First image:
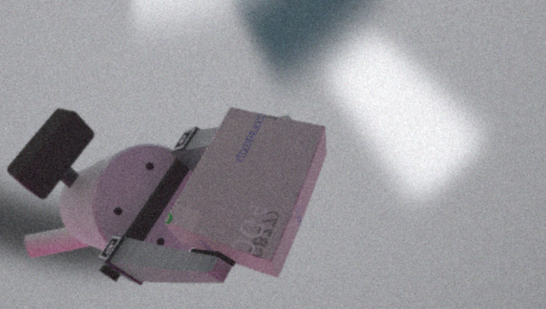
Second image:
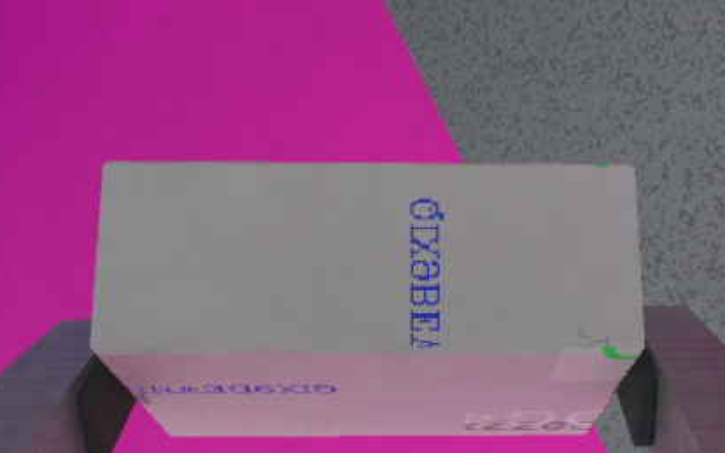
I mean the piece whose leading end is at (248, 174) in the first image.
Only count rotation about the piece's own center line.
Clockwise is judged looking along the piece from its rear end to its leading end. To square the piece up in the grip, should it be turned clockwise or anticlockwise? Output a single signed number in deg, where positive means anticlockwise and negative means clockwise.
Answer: 1.7

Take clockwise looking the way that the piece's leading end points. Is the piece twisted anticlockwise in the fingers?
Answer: no
